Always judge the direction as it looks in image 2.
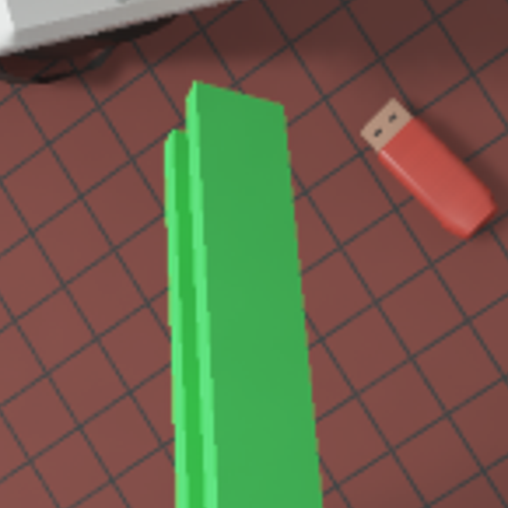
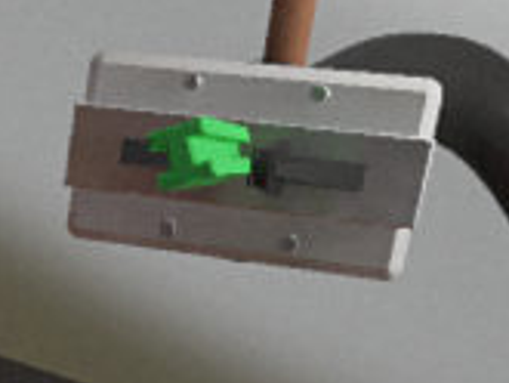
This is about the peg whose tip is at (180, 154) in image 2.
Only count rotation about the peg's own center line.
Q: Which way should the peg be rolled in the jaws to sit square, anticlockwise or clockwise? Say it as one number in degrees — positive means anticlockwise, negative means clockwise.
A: -23
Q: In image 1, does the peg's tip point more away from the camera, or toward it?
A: away
